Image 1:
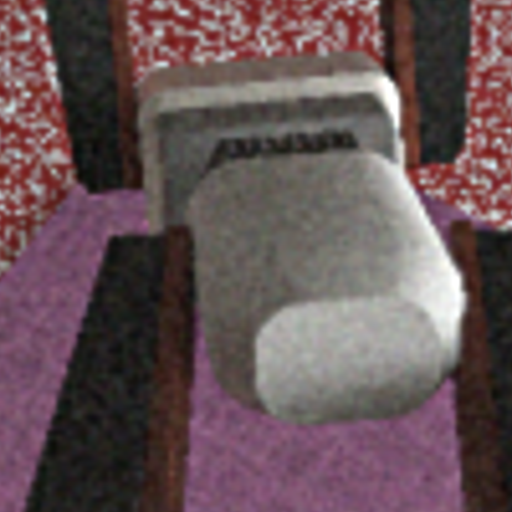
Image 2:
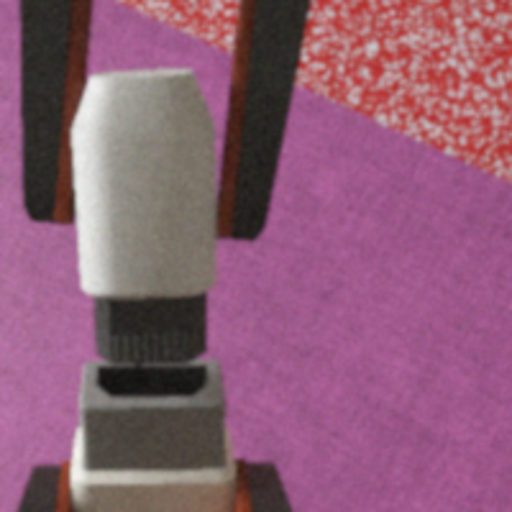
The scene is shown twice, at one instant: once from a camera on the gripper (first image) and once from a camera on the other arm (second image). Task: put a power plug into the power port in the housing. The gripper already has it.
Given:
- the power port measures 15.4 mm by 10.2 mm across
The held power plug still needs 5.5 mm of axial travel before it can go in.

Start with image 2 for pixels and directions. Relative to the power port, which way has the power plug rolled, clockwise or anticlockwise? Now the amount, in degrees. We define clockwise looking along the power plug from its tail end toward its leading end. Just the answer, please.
1 degree clockwise

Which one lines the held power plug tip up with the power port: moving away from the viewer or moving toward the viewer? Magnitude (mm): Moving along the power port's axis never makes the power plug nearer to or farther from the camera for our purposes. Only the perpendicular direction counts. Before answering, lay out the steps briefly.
Image 2: leading end at (151,352), power port at (152,380)
Image 1: leading end at (287,190), power port at (284,209)
Let g be the gap along the axis, d the offset away from image 2's camera, and s the offset to the right in image 2
s ≈ 0.0 mm
In image 2 it looks 3.7 mm out along the axis: 0.9 g + 0.43 d = 3.7
In image 1 it looks -1.3 mm out along the axis: 0.25 g + 0.94 d - 0.25 s = -1.3
Solving: g = 5.5 mm, d = -2.8 mm
=> 2.8 mm away

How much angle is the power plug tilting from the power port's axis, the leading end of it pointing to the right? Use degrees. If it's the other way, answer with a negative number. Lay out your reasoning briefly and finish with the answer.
Leading end at (151,352)
30 mm back along its center line: (143,115)
If it were straight, that would be at (148,118)
The difference has a component of 4.8 px to the left
At about 8.42 px/mm, that's 4.8 / 8.42 = 0.6 mm
Its tail end leans asin(0.6 / 30) = 1° that way, so its leading end points to the right
=> +1

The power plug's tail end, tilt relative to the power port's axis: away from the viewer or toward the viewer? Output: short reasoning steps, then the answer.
If it were straight, the power plug would be seen about 66° from end-on
It's seen about 71° from end-on
Its tail end leans 71 - 66 = 5° away from the viewer, so its leading end points toward the viewer
=> Away
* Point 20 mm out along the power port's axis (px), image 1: (307,273)
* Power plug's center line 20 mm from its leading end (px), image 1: (319,280)
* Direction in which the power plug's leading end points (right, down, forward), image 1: [-0.06, -0.34, 0.94]
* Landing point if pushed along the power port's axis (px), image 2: (152,390)
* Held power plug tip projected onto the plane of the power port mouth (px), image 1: (281,175)

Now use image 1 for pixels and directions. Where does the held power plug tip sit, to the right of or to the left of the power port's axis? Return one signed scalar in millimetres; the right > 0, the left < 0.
-0.3

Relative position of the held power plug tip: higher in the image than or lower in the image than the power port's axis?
Higher

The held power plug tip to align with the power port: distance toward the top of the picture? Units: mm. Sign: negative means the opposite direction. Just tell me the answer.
-2.8

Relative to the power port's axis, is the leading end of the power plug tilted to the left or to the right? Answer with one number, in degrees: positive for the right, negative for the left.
-2

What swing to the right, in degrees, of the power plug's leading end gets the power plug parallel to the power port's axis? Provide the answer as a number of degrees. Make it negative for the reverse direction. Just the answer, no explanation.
+2
